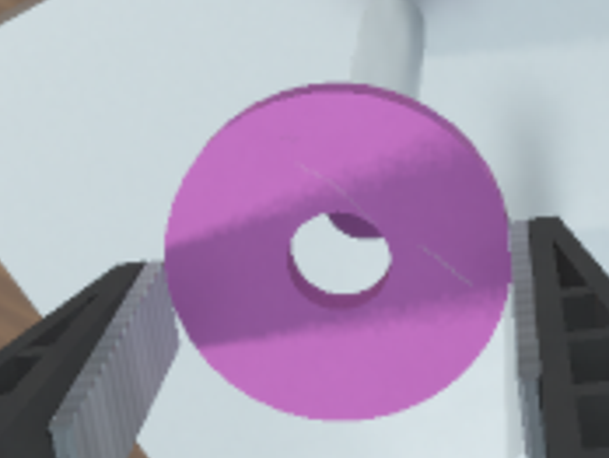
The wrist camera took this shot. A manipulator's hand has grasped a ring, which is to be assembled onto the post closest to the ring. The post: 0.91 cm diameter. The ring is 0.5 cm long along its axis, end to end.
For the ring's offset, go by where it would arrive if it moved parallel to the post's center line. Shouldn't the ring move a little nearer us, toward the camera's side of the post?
Yes
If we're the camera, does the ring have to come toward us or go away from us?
toward us
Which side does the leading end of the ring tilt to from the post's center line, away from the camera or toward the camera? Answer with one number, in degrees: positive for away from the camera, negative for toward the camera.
8
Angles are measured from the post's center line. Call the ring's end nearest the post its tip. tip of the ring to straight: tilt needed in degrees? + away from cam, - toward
-8°
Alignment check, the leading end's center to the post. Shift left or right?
right
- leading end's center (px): (342, 246)
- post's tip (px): (366, 201)
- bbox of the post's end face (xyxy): [323, 162, 409, 239]
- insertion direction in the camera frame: [-0.03, -0.42, 0.91]
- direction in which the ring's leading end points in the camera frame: [-0.03, -0.29, 0.96]
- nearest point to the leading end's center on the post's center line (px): (360, 240)
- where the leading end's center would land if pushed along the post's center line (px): (349, 207)
